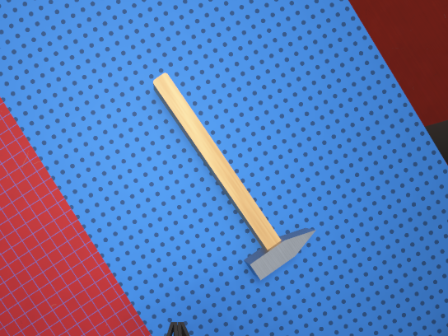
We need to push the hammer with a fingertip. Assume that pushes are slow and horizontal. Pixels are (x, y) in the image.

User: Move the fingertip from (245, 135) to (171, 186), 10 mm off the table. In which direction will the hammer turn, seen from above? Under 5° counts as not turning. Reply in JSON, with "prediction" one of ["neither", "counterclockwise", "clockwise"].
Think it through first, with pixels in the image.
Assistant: In the image, it goes mostly left.
The center of mass is at (266, 239).
The push's line passes above the center of mass.
Pushing left, above the center of mass, turns it counterclockwise.
Answer: {"prediction": "counterclockwise"}
